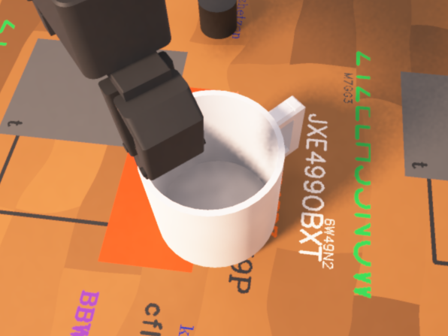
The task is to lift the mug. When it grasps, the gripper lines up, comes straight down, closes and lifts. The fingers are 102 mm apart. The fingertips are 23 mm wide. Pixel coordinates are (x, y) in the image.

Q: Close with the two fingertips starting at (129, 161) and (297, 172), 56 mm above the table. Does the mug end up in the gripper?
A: Yes
